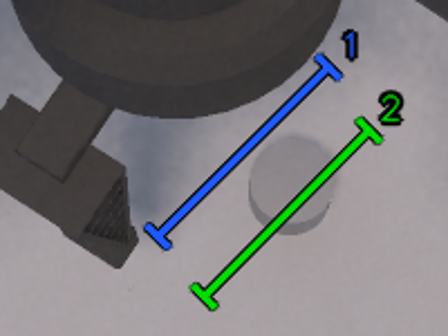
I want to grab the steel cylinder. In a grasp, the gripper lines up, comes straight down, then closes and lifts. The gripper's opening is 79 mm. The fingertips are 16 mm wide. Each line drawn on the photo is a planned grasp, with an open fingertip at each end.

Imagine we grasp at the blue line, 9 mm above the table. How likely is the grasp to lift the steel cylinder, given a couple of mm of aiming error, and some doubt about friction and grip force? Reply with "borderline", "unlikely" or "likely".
unlikely
